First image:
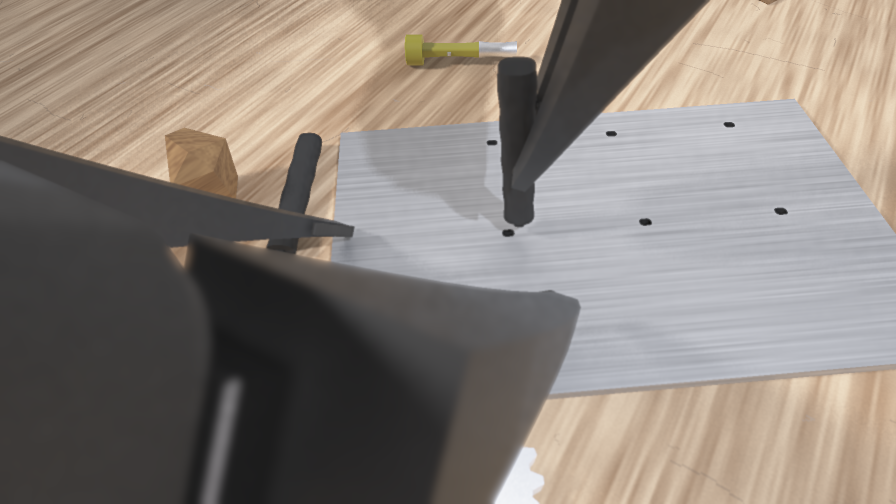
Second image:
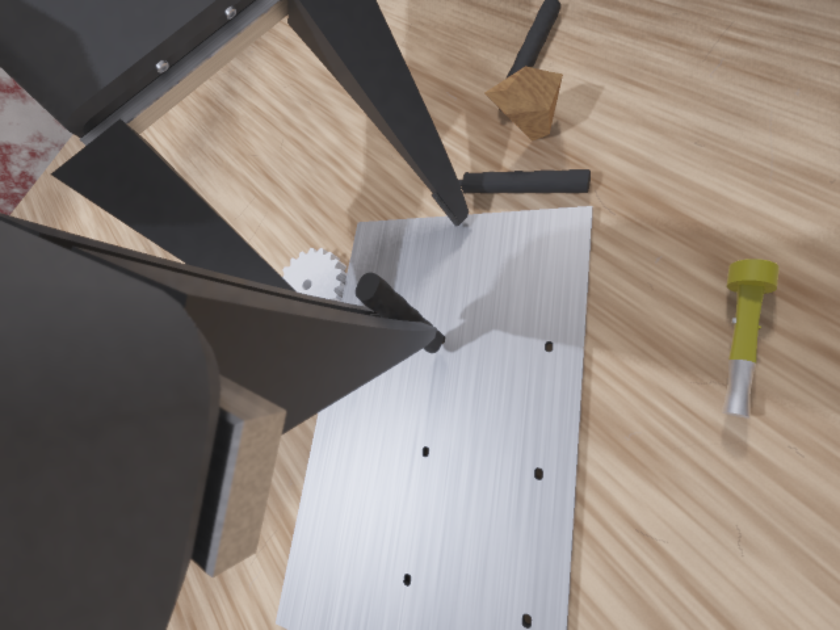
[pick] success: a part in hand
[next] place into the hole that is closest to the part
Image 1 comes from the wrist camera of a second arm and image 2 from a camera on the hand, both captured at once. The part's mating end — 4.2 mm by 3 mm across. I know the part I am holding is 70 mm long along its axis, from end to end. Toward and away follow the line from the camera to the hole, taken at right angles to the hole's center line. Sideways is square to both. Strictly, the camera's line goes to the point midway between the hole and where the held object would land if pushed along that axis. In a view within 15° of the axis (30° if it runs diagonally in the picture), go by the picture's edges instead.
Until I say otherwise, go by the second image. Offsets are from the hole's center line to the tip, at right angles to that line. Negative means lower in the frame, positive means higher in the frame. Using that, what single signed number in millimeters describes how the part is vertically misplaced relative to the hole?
-3 mm
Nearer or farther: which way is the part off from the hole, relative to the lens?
Nearer
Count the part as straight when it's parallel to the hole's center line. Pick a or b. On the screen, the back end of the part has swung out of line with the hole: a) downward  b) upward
b
